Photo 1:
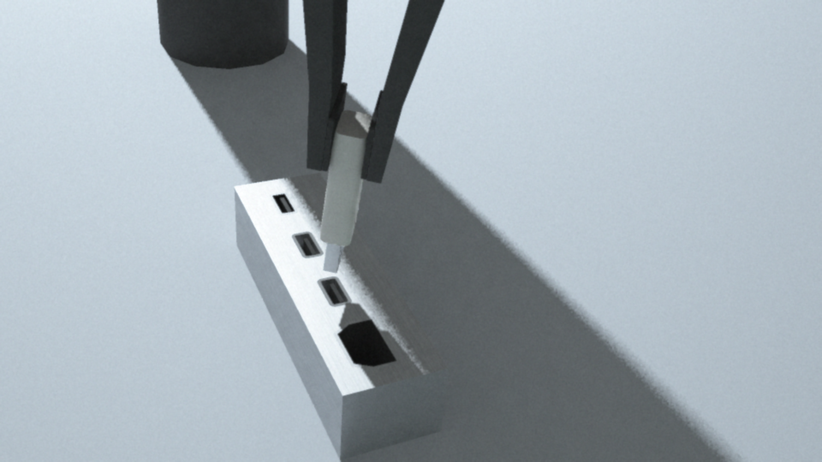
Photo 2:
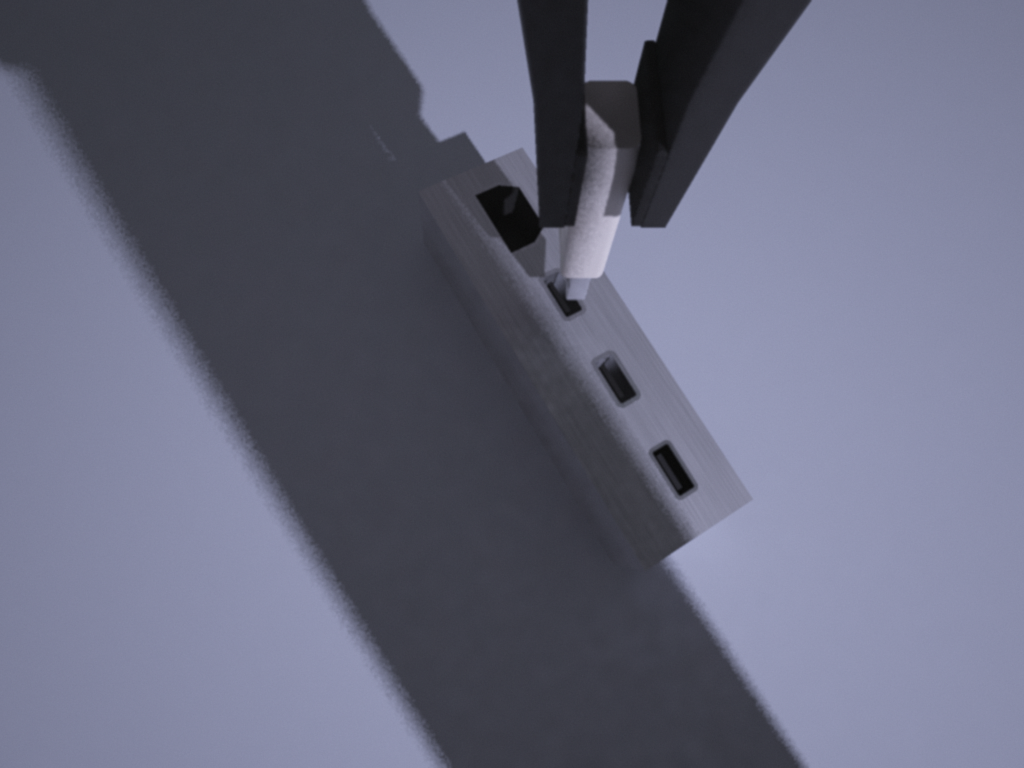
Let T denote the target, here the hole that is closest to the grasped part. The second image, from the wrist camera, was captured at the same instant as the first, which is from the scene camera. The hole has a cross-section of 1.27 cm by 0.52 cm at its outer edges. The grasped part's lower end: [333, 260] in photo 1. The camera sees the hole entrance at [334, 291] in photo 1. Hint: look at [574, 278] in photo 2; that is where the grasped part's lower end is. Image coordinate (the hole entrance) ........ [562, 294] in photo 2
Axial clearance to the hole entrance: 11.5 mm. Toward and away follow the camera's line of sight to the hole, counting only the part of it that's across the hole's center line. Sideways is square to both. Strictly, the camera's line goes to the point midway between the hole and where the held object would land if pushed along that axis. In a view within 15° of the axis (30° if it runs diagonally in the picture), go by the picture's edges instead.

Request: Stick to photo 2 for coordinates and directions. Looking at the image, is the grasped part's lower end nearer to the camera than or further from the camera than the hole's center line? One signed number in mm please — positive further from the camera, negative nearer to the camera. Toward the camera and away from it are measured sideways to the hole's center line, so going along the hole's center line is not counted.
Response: -0.6
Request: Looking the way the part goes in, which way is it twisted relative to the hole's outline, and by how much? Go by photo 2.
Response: Clockwise, 30°
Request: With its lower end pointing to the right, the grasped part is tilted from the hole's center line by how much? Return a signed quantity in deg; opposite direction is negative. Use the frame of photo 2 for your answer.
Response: +7
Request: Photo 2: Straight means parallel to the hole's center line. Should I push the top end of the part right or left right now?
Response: Right
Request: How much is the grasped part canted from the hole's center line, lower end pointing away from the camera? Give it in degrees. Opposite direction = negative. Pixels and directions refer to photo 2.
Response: 0
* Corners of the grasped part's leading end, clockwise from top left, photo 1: [329, 247], [343, 250], [336, 274], [322, 271]
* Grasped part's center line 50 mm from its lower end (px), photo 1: [353, 127]
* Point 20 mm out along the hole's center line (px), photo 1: [335, 240]
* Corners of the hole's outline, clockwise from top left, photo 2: [541, 278], [558, 270], [583, 309], [566, 318]
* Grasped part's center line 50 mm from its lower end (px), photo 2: [609, 118]
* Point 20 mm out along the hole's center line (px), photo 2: [579, 257]
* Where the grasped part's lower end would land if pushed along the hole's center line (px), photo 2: [565, 297]
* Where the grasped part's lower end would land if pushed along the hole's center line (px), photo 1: [332, 289]
